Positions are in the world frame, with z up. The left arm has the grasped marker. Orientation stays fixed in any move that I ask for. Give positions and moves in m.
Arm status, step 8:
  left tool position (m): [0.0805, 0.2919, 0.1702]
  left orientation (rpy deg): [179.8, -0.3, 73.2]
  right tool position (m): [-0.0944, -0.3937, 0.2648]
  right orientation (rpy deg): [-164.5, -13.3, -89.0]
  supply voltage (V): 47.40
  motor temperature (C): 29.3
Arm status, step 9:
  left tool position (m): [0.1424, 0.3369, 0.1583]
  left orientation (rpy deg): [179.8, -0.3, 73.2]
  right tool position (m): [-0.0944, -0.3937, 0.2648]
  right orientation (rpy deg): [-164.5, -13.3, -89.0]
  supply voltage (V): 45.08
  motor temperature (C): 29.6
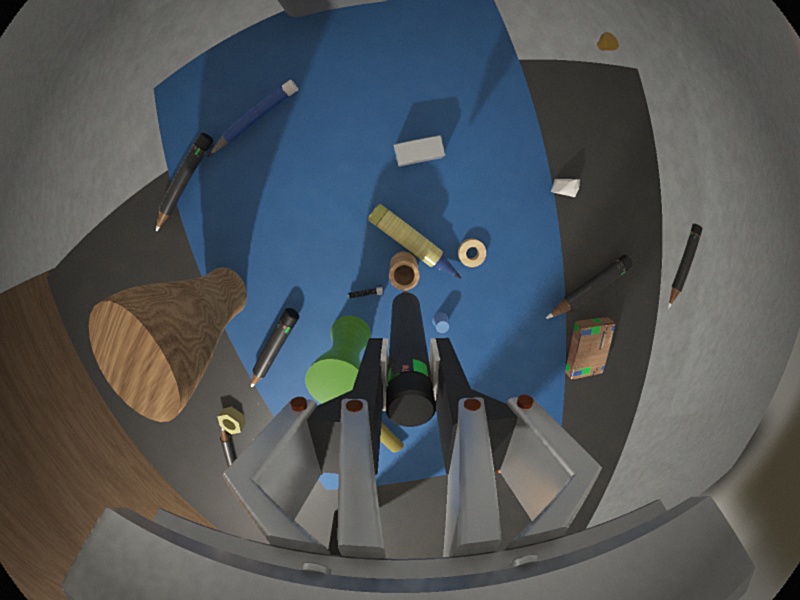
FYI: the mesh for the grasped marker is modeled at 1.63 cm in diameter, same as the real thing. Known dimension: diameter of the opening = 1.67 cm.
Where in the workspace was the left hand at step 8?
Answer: [0.0805, 0.2919, 0.1702]

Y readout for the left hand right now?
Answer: 0.3369 m
